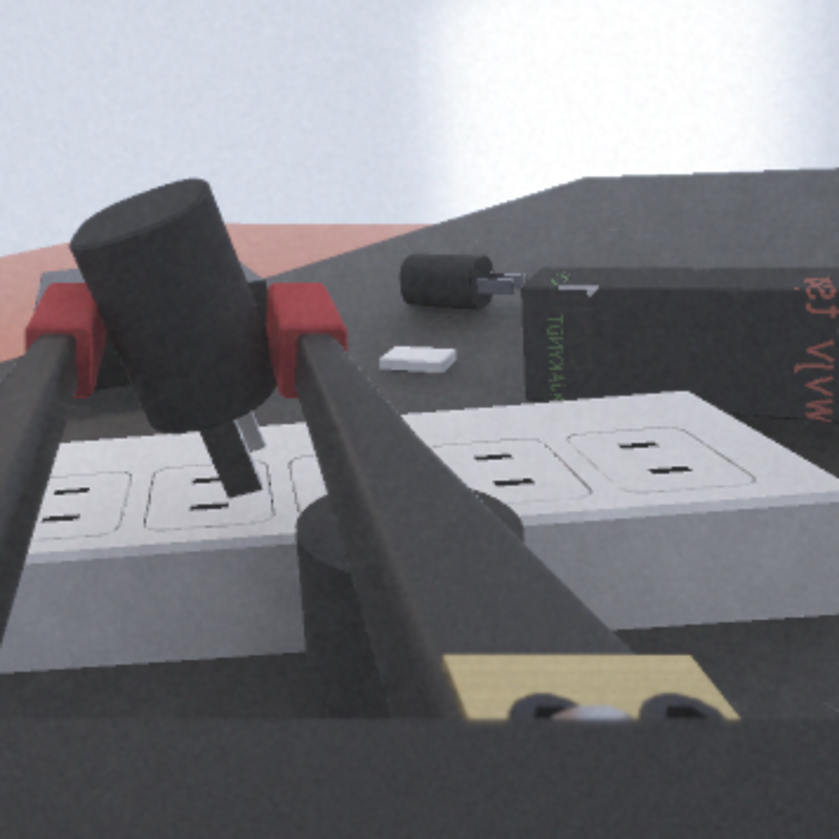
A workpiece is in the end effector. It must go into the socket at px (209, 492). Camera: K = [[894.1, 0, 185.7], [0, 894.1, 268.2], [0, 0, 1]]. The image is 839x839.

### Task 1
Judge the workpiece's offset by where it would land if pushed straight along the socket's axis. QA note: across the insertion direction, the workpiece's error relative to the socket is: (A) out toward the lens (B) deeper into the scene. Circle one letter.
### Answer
A
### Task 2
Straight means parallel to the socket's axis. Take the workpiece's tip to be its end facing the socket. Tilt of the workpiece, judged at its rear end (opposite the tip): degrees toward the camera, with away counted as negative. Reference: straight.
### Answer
10°
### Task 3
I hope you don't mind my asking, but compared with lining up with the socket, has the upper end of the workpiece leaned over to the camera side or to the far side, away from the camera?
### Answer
Camera side
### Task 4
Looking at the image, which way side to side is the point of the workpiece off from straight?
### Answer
Right
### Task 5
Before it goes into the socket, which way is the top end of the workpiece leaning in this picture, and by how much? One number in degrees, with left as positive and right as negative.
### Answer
16°
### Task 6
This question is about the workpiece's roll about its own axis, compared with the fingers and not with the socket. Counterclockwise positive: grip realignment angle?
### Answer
+7°
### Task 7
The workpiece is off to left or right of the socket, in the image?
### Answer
Right
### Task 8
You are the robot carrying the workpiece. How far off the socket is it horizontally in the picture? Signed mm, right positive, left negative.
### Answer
+7.6 mm
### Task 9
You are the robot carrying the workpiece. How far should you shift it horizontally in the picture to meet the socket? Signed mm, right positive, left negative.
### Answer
-7.6 mm
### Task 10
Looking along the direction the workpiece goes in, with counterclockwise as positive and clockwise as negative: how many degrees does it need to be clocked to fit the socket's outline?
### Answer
7°
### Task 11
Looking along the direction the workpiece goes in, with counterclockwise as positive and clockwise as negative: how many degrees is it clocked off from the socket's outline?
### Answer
-7°
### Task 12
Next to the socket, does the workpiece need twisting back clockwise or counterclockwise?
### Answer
counterclockwise
